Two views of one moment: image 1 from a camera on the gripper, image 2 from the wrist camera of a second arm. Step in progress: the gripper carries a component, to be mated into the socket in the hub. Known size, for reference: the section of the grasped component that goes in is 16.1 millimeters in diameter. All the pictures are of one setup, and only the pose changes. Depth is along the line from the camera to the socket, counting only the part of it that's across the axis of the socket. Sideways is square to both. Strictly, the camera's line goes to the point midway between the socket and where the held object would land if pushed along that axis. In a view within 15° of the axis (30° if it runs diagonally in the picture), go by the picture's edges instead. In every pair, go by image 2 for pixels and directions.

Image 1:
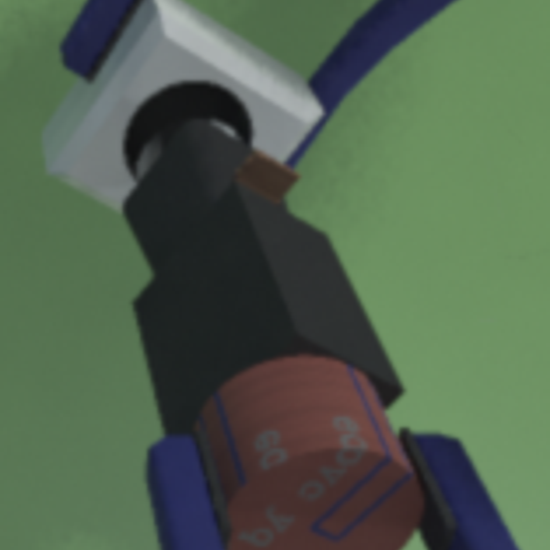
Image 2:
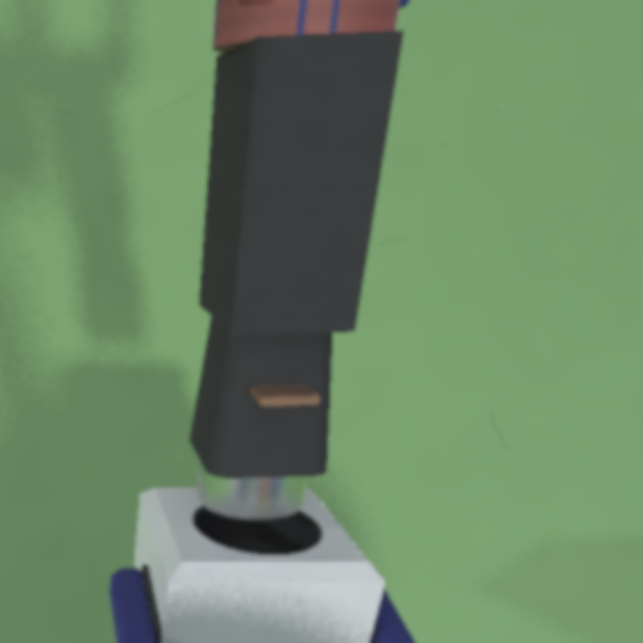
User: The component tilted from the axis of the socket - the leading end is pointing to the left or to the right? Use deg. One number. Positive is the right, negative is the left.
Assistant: 2.3
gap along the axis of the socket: 3.5 mm

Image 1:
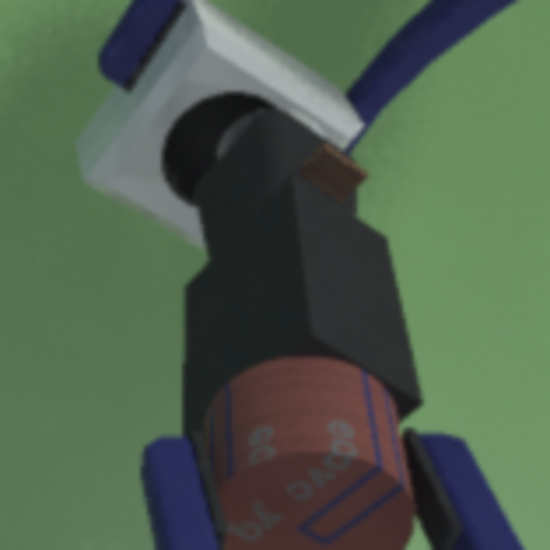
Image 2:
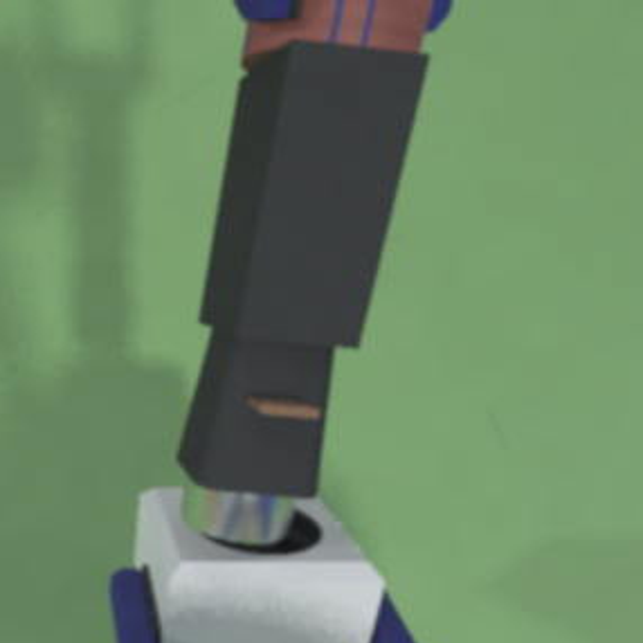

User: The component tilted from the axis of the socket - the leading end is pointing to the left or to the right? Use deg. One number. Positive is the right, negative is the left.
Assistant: -2.6
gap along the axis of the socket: 2.0 mm

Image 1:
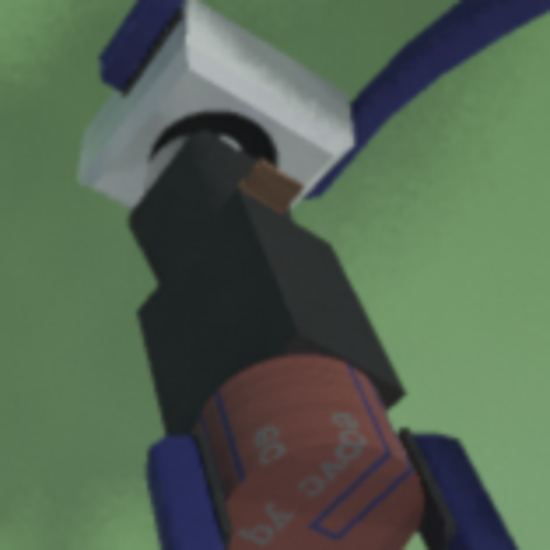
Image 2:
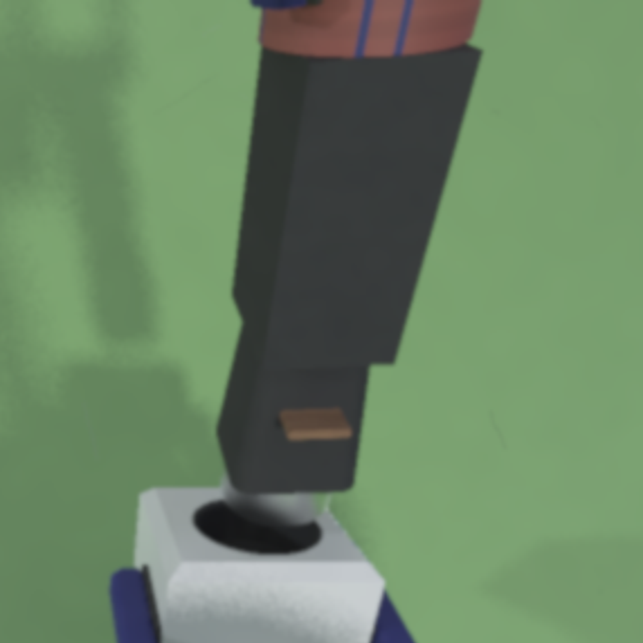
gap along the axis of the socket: 4.6 mm

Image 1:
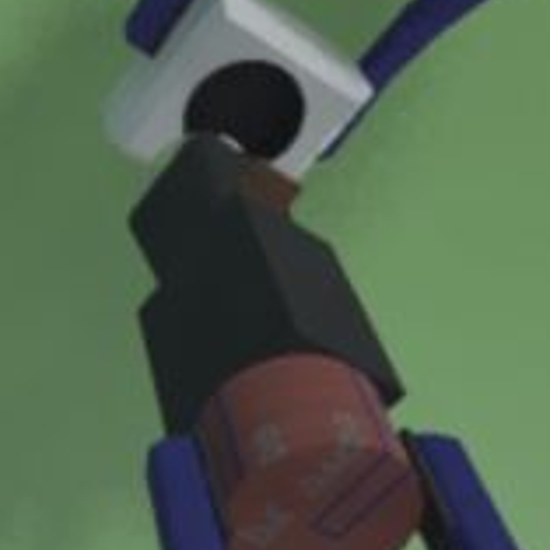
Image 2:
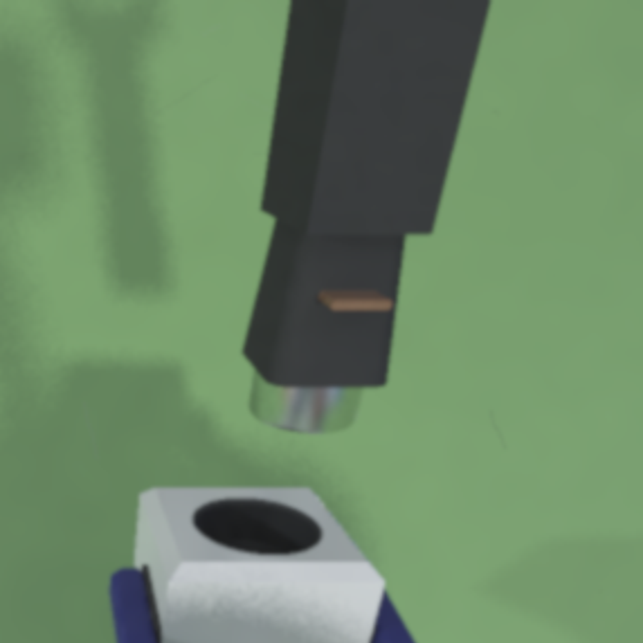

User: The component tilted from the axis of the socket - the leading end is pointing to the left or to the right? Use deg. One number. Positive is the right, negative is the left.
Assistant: -0.5
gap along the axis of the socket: 15.5 mm
